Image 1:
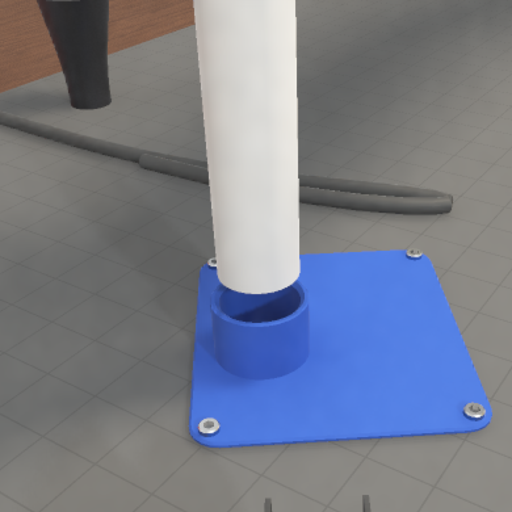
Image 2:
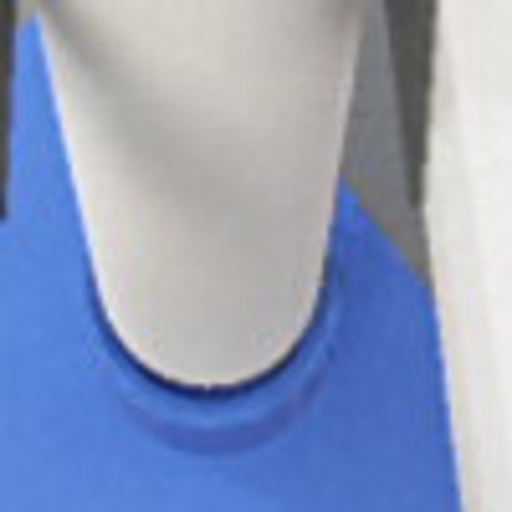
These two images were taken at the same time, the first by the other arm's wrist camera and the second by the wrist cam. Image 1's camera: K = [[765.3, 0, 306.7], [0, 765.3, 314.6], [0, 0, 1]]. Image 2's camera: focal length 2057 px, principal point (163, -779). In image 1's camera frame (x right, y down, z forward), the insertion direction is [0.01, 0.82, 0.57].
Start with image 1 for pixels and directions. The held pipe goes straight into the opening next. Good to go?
Yes. It's lined up and straight, so push it straight in.
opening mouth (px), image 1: (259, 296)
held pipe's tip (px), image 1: (258, 271)
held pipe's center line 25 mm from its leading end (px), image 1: (254, 188)
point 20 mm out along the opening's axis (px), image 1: (256, 234)
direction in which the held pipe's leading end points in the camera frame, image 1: [0.01, 0.82, 0.57]
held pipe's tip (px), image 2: (208, 258)
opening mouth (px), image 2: (209, 274)
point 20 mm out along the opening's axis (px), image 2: (207, 229)
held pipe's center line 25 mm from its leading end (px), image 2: (206, 197)
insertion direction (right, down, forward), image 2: [0.02, 0.62, 0.78]
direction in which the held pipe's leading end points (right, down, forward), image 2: [0.02, 0.62, 0.78]
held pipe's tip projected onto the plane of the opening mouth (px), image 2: (209, 276)
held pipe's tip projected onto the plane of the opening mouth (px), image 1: (260, 296)
